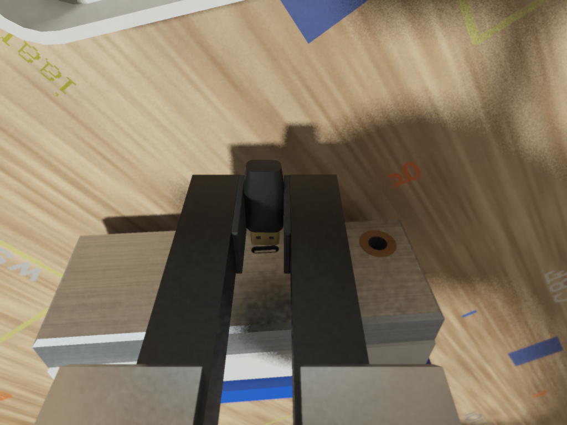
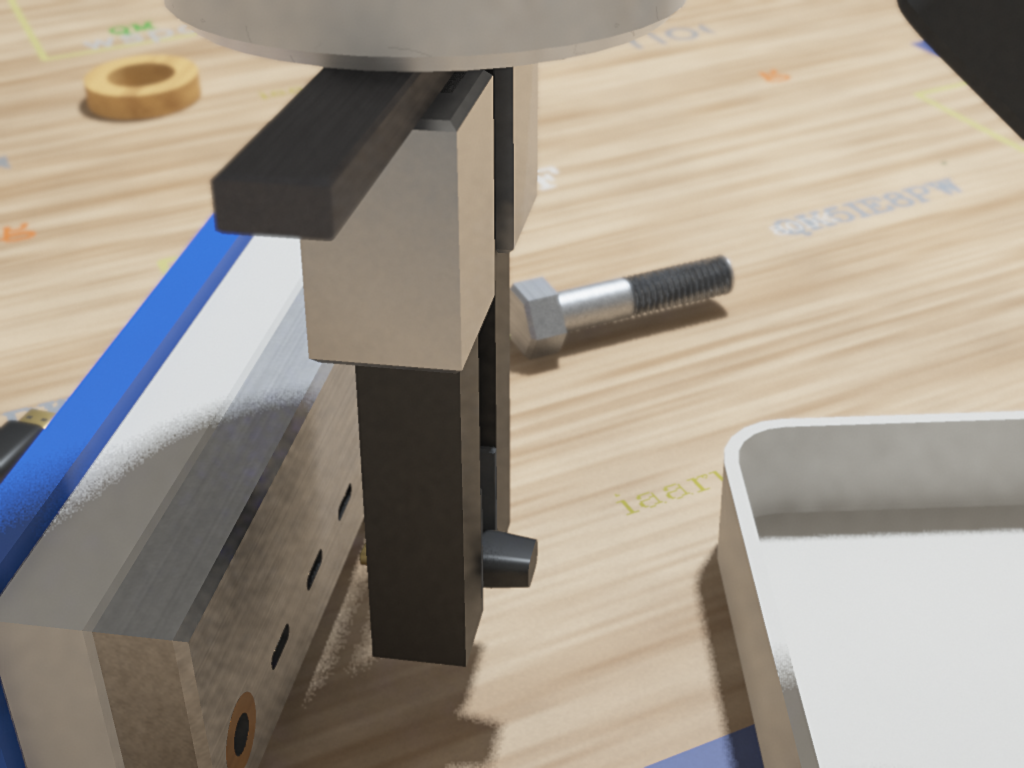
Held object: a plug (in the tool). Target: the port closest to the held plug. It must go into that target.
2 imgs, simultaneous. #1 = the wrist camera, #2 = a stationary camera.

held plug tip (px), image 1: (265, 242)
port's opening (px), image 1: (265, 249)
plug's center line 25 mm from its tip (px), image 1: (263, 173)
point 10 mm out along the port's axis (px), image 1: (264, 226)
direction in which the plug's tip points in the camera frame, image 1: [-0.02, 0.74, 0.67]
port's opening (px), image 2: (314, 569)
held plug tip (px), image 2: (365, 546)
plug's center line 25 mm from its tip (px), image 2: (518, 561)
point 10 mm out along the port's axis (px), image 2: (373, 575)
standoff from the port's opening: 9.1 mm
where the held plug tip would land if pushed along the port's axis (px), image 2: (311, 541)
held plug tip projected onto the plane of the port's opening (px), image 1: (265, 263)
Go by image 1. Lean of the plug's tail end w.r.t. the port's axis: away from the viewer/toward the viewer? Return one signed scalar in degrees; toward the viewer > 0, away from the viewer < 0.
0
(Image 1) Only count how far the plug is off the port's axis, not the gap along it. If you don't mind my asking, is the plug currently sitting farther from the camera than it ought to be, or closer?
closer
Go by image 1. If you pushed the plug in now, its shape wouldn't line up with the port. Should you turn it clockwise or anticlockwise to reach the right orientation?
Turn it anticlockwise.
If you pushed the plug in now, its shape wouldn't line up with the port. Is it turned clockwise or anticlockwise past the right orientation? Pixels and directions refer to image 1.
It's turned clockwise past it.
